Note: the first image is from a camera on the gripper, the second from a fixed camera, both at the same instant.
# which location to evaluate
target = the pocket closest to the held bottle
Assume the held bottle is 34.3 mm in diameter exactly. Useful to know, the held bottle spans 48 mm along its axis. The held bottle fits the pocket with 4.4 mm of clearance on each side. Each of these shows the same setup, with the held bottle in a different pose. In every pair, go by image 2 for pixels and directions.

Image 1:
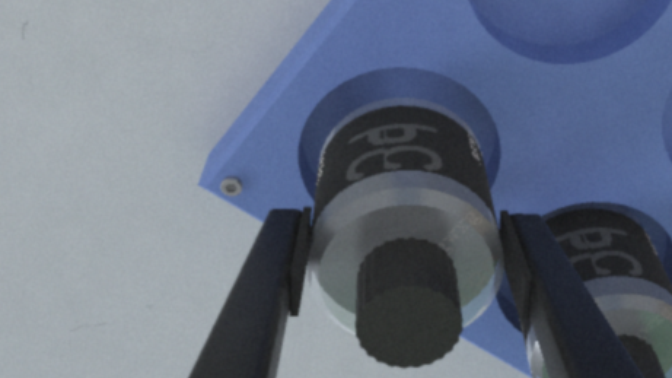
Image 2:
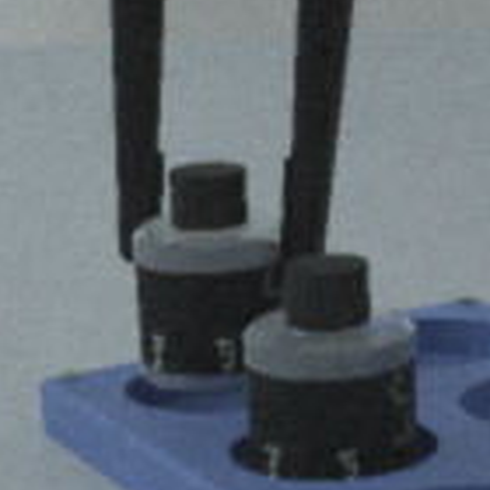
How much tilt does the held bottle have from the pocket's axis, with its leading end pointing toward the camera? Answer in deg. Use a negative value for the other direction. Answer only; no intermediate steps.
0
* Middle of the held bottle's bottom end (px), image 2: [217, 376]
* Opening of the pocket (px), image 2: [218, 383]
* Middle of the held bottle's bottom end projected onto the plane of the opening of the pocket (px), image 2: [218, 384]
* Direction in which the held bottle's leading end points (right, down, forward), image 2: [0.07, 0.94, 0.34]

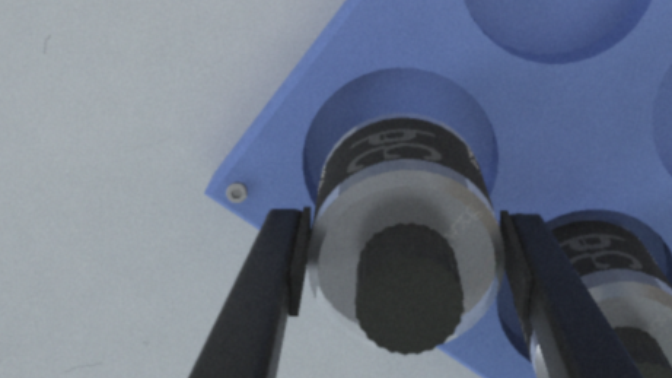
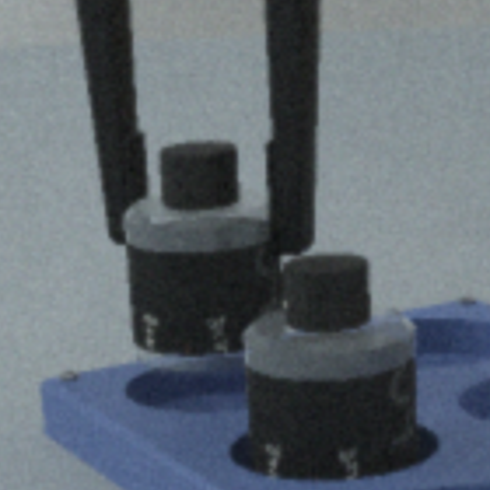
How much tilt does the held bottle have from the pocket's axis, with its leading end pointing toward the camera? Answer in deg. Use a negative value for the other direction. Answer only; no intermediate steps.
0
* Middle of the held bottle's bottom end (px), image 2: [210, 357]
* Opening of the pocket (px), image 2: [218, 383]
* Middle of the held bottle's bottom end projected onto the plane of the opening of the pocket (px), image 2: [212, 387]
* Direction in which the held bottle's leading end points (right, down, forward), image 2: [0.08, 0.94, 0.34]

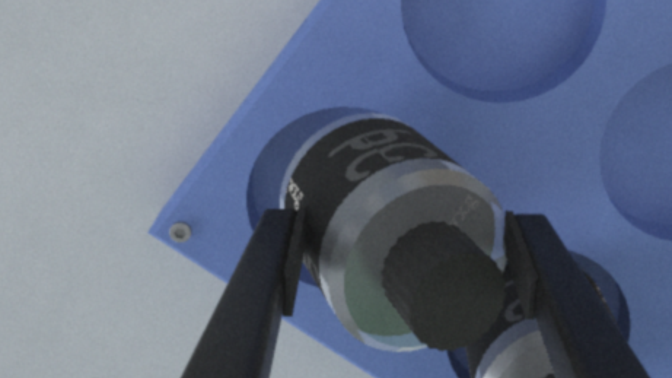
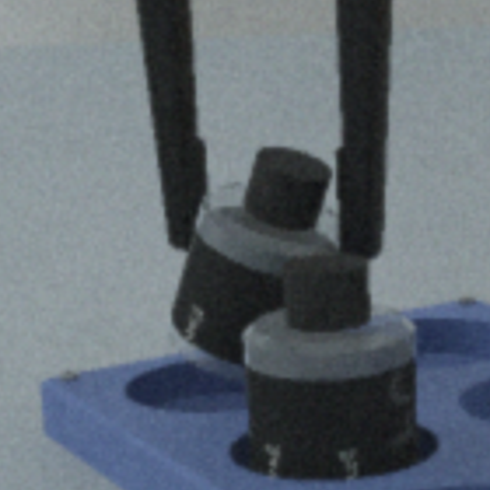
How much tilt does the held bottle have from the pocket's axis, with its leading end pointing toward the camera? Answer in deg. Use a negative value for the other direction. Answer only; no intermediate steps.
-11
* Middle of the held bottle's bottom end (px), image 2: [237, 353]
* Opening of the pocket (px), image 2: [218, 383]
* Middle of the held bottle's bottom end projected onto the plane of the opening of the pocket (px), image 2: [239, 377]
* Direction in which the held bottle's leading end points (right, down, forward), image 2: [-0.23, 0.83, 0.50]

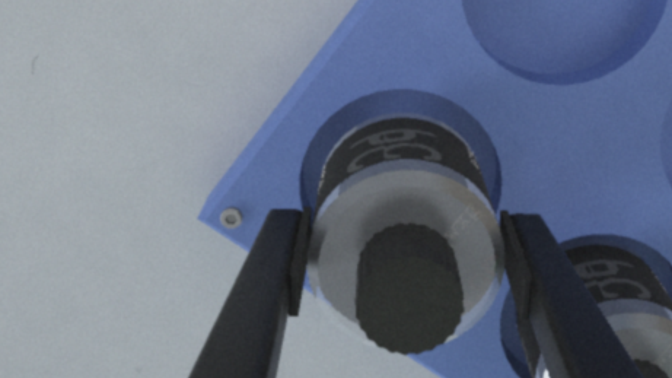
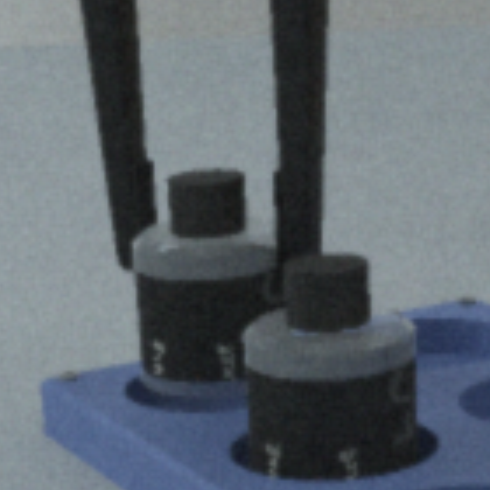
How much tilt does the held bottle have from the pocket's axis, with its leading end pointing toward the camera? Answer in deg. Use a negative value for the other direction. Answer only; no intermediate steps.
0
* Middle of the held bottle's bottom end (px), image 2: [218, 383]
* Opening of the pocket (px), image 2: [218, 383]
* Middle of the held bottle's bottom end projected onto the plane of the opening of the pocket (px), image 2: [218, 383]
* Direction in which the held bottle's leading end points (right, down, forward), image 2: [0.08, 0.94, 0.34]

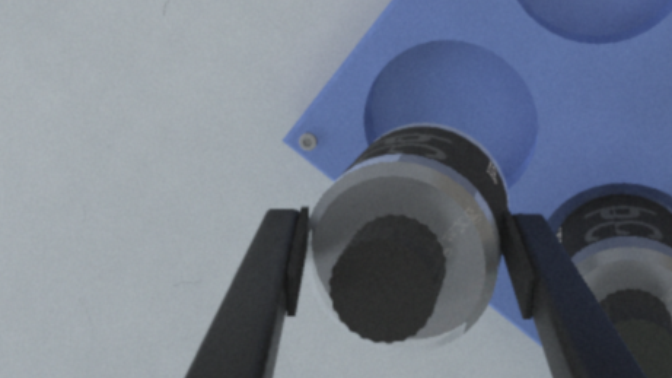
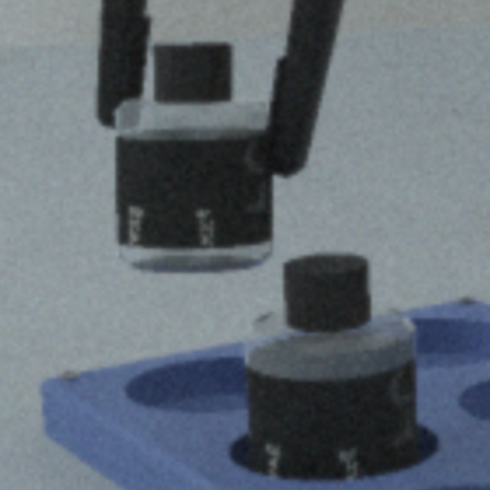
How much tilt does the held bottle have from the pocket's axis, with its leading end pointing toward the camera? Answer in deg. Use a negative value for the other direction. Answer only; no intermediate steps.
+6
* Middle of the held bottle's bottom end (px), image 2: [195, 263]
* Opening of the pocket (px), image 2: [218, 383]
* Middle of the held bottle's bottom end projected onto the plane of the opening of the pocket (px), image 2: [203, 391]
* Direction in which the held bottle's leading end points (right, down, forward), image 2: [0.02, 0.97, 0.24]
